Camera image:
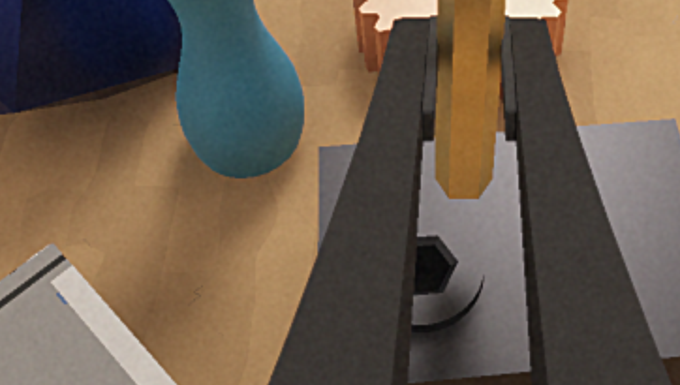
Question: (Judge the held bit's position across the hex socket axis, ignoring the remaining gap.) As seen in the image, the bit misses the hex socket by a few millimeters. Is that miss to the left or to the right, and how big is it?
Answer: To the right, 6.4 mm
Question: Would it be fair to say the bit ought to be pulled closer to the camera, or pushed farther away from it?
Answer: pulled
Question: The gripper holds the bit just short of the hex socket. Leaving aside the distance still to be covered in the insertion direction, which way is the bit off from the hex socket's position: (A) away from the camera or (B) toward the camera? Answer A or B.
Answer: A
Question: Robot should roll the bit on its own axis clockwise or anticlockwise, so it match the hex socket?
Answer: anticlockwise
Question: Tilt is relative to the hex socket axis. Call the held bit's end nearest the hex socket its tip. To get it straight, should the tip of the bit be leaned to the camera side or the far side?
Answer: Lean it 5° to the far side.
